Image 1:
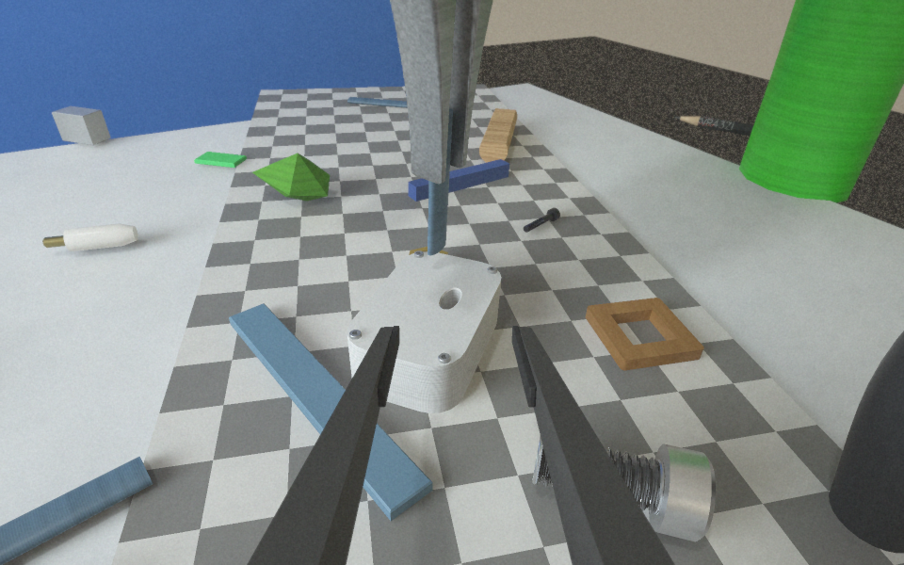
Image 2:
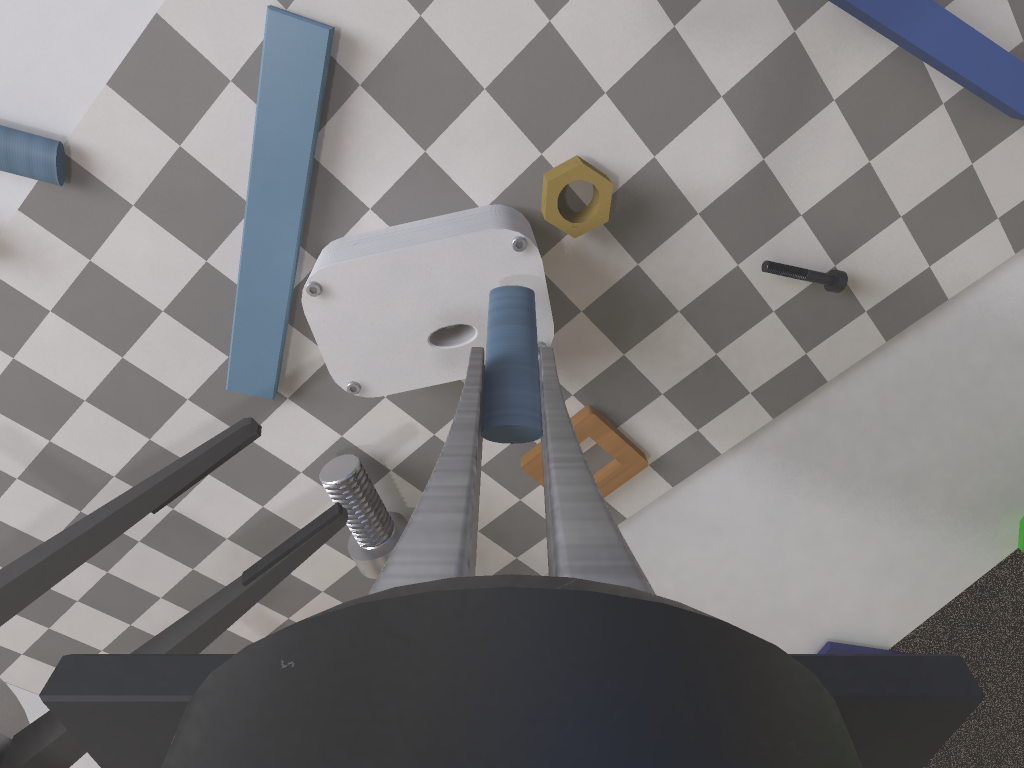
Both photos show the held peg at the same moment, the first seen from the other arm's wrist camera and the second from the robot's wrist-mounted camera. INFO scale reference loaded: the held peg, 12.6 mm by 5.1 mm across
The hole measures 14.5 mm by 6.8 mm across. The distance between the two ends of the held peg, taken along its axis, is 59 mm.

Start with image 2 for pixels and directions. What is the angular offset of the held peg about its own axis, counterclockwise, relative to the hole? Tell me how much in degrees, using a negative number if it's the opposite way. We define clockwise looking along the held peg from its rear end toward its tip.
-11
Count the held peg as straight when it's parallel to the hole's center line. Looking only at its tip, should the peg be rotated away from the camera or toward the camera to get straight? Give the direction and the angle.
Away from the camera, 4°
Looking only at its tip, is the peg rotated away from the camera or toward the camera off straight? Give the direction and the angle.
Toward the camera, 4°
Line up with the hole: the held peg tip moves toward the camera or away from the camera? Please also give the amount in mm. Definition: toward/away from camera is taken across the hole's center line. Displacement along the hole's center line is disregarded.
away, 16.6 mm
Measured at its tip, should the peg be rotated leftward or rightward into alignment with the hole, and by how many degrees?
Leftward, 5°
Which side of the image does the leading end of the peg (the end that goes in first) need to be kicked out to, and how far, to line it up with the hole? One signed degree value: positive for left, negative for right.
5°
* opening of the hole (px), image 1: (450,298)
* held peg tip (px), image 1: (436,247)
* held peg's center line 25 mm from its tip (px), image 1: (438,197)
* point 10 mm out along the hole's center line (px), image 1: (451,277)
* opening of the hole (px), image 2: (452,336)
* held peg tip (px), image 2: (512,293)
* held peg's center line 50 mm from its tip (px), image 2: (512,406)
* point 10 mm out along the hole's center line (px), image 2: (452,352)
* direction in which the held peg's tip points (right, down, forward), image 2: [0.00, -0.60, 0.80]
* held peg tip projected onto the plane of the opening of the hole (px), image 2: (509,280)
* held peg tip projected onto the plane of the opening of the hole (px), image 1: (436,265)
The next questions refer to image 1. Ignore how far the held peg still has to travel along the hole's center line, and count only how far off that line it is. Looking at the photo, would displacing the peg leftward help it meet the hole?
No
